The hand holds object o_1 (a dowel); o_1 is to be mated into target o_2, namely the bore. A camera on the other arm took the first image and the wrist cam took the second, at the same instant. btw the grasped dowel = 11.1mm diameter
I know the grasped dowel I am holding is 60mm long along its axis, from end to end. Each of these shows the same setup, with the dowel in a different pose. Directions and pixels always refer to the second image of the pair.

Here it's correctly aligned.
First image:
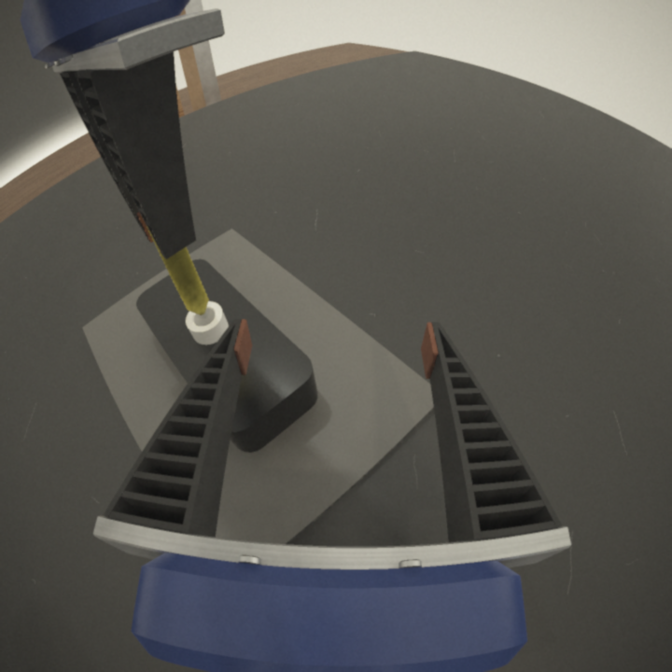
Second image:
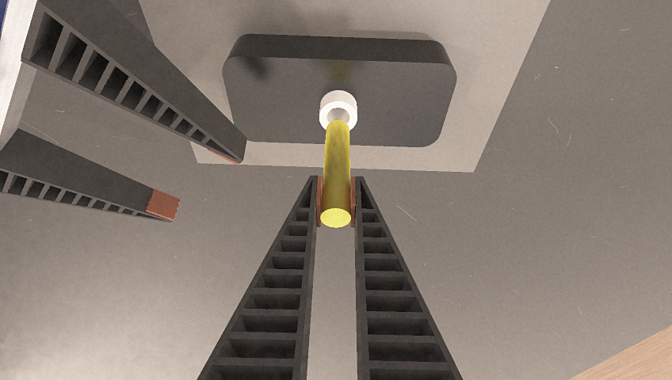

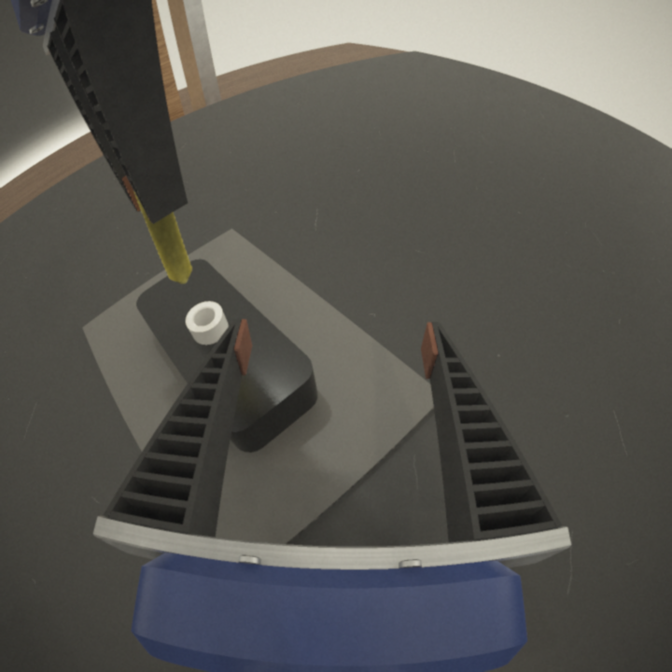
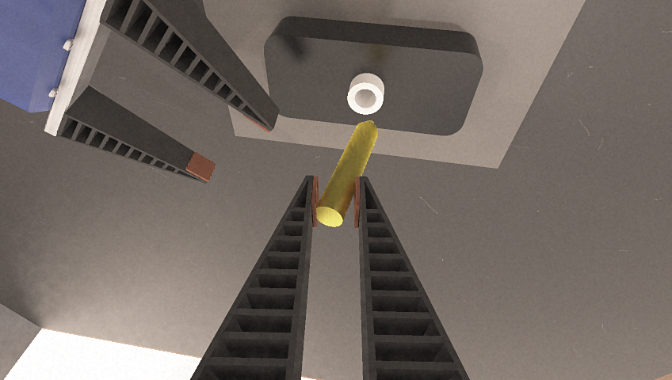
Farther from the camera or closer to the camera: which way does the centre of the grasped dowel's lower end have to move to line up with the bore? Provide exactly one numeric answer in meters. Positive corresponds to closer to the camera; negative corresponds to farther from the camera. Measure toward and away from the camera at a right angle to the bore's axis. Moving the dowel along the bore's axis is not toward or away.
-0.001

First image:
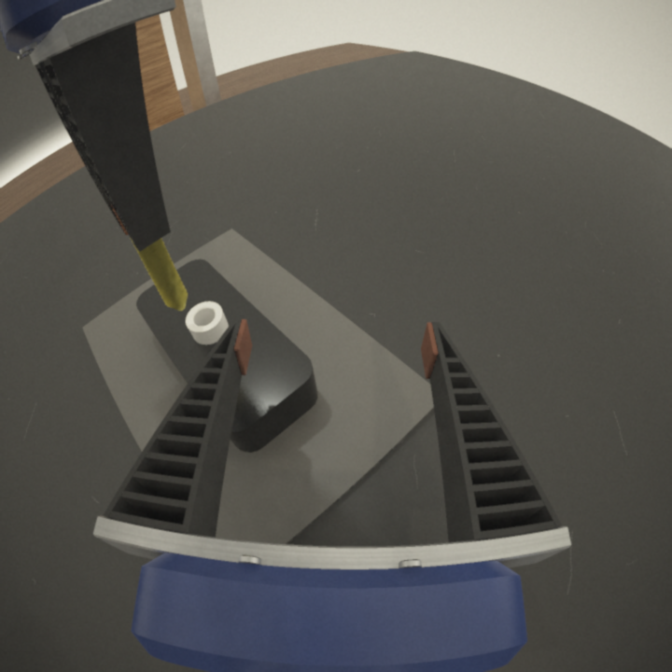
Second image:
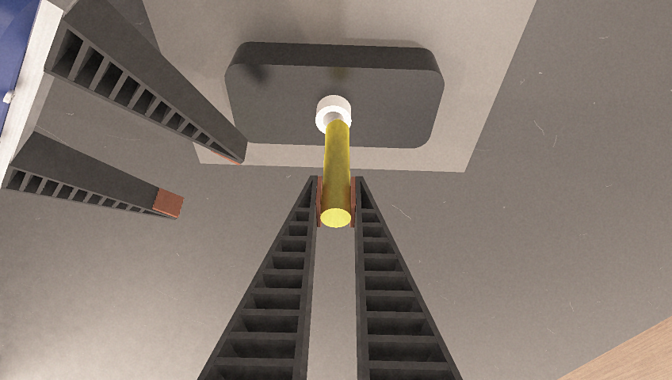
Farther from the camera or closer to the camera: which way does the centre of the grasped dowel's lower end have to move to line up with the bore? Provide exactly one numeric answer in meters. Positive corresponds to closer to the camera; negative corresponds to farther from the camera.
-0.007

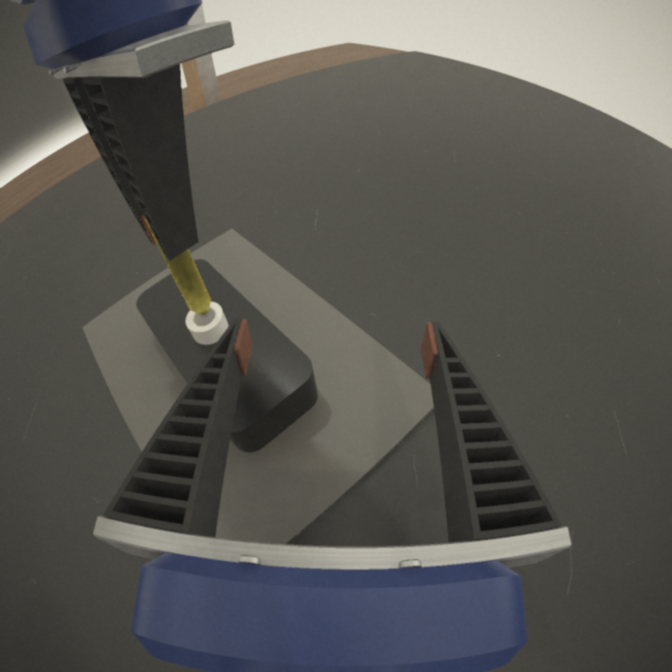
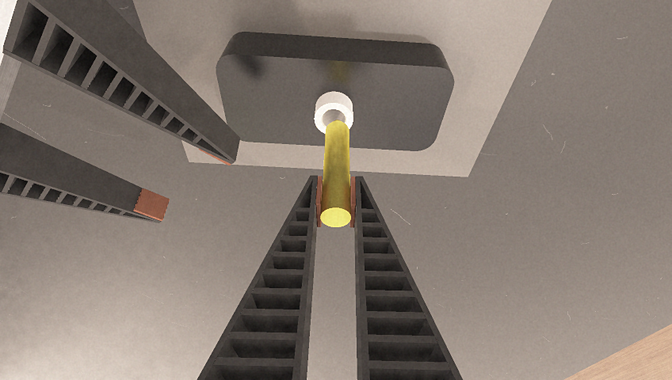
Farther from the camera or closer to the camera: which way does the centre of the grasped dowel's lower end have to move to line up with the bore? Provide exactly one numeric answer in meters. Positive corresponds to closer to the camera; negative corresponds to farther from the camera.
0.002
